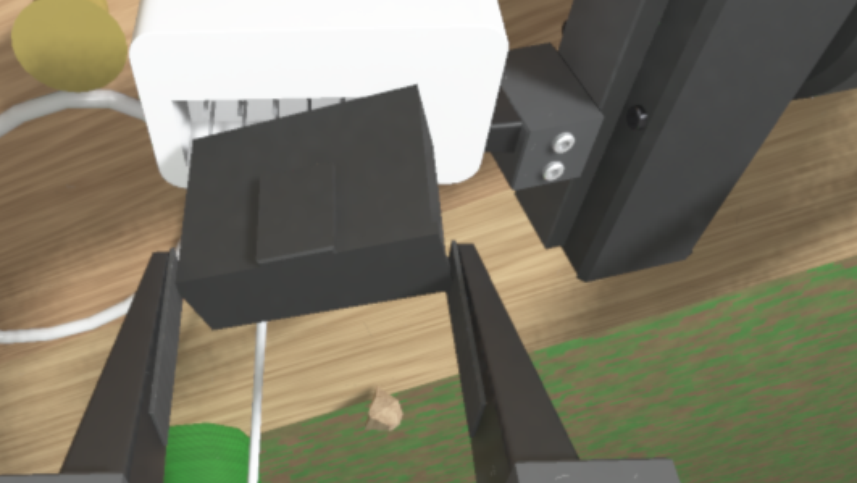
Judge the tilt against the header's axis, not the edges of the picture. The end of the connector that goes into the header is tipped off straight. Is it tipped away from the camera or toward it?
toward

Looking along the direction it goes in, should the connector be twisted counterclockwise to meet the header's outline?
No.

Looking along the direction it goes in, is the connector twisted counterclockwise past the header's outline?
Yes.

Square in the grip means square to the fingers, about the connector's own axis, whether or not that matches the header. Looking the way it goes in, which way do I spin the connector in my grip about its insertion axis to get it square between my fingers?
Clockwise

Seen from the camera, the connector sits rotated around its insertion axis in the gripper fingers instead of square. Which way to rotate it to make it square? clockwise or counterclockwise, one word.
clockwise

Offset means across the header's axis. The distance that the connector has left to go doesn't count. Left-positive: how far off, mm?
-3.7 mm

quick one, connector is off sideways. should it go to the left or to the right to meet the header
to the left

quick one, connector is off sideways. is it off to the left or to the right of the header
to the right
